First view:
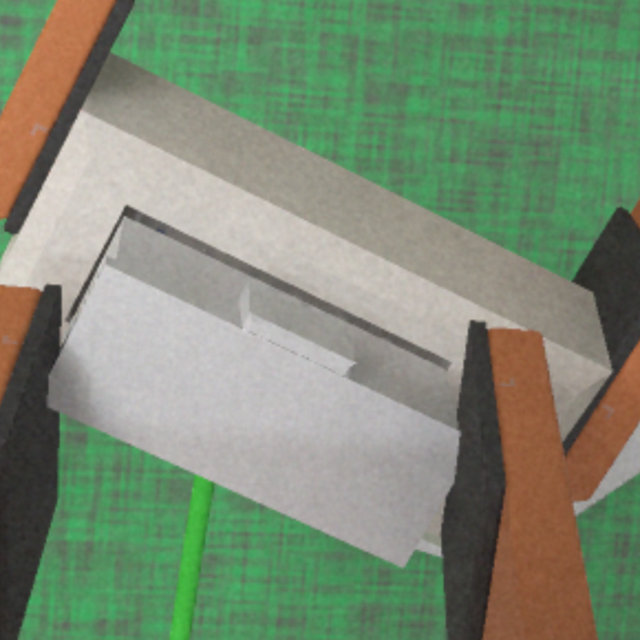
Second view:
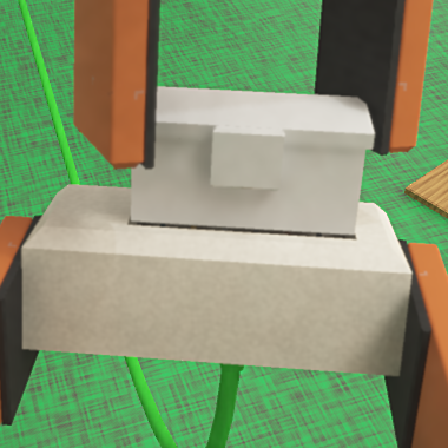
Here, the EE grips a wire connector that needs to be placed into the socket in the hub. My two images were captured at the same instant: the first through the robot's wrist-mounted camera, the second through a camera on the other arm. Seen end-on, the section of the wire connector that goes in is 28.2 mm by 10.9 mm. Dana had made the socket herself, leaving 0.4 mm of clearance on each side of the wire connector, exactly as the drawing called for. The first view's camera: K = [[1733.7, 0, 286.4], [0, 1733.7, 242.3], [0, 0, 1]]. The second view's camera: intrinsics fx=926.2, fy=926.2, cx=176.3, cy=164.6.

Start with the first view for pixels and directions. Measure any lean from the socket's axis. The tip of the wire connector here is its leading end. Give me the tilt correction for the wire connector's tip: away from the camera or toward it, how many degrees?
Toward the camera, 9.3°
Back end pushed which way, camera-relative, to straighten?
Away from the camera.
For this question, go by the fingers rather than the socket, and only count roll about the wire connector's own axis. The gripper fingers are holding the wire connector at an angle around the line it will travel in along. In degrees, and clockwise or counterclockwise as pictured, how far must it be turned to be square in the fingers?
22.7 degrees, counterclockwise
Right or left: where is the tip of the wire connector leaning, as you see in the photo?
left
